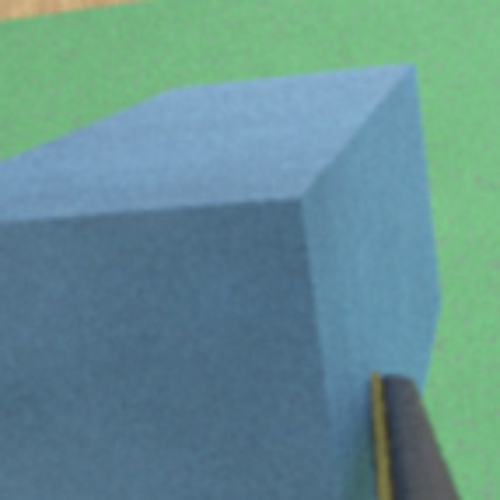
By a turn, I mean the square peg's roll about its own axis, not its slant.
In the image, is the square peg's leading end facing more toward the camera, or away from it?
away
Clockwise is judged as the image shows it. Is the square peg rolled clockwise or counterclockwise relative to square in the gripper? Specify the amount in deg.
7.1° counterclockwise
